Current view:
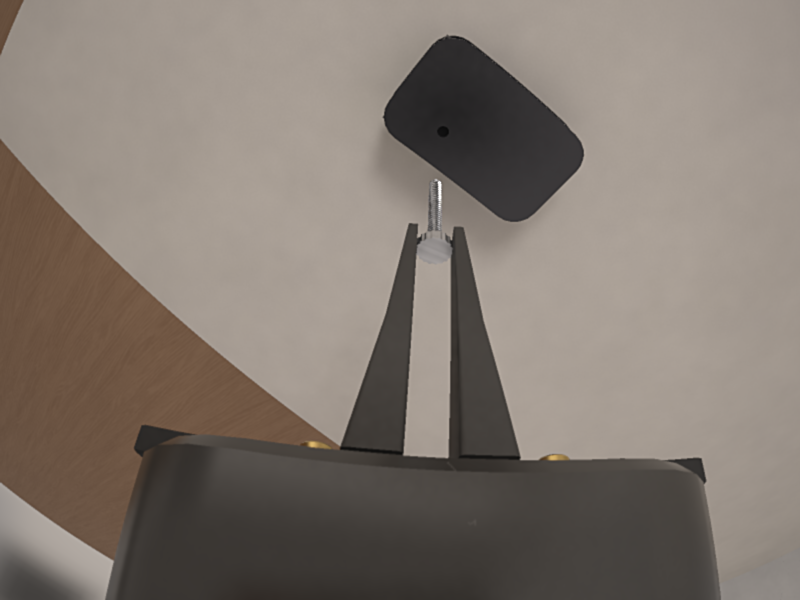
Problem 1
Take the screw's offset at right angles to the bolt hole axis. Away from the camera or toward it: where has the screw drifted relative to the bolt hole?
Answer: Away from it
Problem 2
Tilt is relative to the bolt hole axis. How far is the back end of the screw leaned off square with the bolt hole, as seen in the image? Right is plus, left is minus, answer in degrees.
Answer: 3°
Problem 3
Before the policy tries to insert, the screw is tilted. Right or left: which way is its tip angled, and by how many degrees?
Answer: Left, 3 degrees
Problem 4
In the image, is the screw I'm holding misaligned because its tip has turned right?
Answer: No
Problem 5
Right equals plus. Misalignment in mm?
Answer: -1 mm
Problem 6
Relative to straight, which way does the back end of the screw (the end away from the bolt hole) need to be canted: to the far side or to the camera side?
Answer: Camera side
